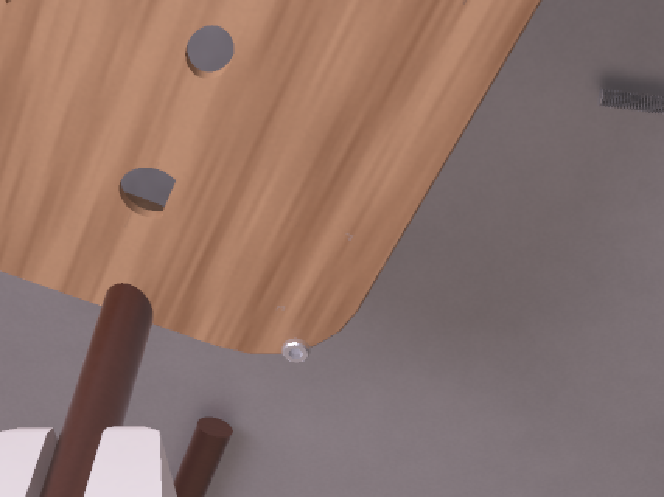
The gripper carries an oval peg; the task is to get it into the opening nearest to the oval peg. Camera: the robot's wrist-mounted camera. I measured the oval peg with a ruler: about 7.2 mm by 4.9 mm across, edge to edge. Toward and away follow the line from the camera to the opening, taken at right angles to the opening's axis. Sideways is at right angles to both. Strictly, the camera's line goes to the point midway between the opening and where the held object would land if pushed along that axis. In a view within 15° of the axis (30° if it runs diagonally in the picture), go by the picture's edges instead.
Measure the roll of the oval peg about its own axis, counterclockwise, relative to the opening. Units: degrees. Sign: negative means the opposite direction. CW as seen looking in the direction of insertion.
27.6
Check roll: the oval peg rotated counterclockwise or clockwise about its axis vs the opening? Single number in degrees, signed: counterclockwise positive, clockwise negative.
27.6
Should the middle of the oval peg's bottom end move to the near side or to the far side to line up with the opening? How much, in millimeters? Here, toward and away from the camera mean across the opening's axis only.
4.1 mm to the near side
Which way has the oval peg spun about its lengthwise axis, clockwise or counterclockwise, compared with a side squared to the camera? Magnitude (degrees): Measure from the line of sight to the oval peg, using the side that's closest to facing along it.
23.1° counterclockwise
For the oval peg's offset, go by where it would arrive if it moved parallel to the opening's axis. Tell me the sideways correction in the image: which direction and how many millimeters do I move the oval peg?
Right, 1.0 mm
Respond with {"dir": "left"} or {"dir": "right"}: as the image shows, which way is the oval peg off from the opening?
{"dir": "left"}
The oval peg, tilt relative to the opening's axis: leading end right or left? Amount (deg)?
0.8° right
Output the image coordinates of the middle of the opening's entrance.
(209, 52)
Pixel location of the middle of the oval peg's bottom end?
(129, 309)
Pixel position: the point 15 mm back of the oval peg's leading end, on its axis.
(97, 412)
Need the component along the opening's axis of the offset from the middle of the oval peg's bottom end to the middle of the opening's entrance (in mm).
44.7
